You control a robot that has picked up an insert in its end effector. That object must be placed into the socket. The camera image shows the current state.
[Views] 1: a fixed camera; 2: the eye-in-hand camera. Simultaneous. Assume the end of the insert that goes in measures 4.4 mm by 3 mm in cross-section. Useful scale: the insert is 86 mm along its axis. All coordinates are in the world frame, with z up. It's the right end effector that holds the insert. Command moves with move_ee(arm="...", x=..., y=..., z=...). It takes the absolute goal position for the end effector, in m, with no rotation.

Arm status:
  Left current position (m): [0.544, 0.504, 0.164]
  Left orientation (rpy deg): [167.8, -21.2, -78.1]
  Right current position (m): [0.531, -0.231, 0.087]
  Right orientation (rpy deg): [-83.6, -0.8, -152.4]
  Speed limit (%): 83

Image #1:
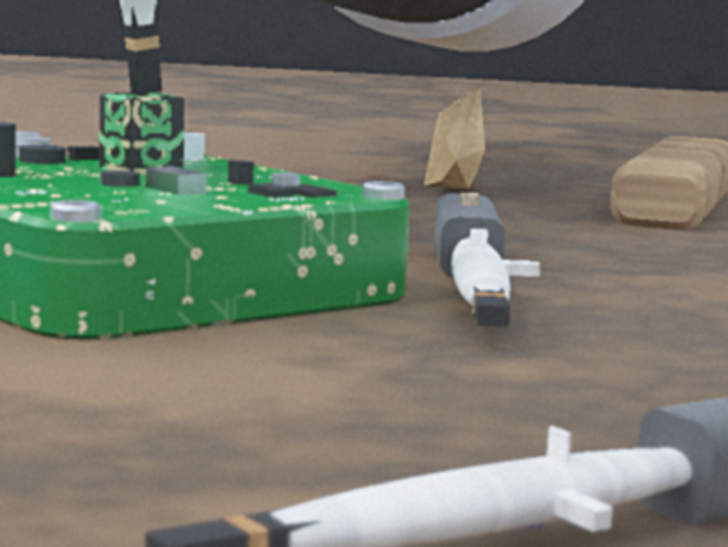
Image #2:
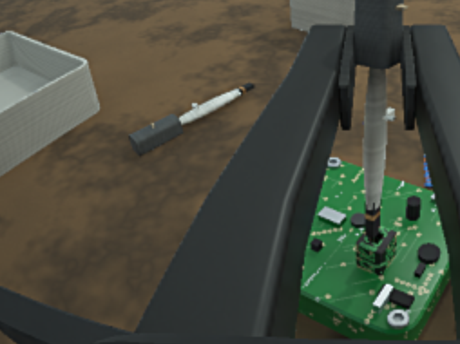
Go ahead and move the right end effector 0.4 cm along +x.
move_ee(arm="right", x=0.535, y=-0.231, z=0.087)
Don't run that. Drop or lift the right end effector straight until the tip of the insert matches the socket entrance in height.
move_ee(arm="right", x=0.531, y=-0.231, z=0.086)
